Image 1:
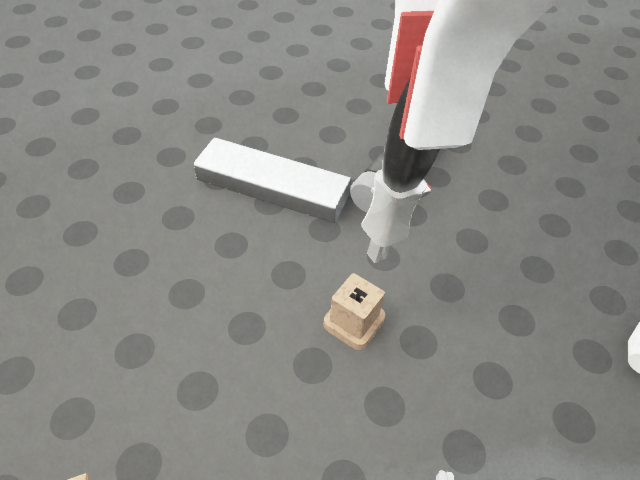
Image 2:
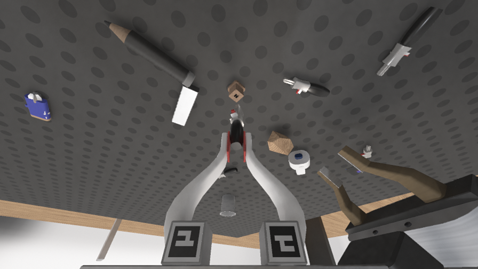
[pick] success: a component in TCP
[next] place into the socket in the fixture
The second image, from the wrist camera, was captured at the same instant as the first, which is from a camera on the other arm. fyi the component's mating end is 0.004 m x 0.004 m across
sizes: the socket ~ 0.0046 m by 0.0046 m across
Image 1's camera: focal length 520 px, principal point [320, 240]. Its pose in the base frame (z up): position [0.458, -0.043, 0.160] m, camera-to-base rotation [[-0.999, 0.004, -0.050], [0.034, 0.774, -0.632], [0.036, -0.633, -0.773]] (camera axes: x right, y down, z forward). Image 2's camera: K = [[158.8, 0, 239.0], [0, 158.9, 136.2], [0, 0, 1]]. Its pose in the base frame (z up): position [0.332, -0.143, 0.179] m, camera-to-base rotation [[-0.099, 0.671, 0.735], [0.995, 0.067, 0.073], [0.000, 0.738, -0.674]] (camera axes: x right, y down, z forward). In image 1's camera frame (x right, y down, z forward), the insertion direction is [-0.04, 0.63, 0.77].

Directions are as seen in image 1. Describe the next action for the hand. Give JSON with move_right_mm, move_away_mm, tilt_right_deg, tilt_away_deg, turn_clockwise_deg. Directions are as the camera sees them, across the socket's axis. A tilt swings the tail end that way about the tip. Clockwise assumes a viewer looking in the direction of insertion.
{"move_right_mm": -3.1, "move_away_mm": 0.9, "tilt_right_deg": -5, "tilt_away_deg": -2, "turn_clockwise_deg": -23}
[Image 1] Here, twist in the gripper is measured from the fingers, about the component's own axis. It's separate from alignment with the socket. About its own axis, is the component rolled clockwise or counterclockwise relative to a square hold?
counterclockwise
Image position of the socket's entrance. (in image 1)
[358, 295]
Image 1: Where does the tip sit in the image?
[375, 257]
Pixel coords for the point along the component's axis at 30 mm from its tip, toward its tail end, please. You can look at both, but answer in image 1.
[400, 182]
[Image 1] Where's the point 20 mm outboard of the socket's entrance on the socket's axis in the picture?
[364, 258]
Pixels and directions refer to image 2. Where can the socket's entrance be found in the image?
[236, 96]
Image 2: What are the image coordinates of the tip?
[237, 105]
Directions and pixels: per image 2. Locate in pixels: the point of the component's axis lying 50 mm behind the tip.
[236, 137]
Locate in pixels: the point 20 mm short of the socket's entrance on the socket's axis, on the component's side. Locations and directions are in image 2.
[235, 106]
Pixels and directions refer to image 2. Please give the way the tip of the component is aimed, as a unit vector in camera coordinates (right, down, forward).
[0.01, -0.68, 0.74]
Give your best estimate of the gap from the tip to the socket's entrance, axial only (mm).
22.3 mm
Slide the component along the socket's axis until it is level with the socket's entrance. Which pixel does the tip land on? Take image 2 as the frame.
[237, 94]
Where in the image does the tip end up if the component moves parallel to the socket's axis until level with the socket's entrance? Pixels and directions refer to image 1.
[367, 299]
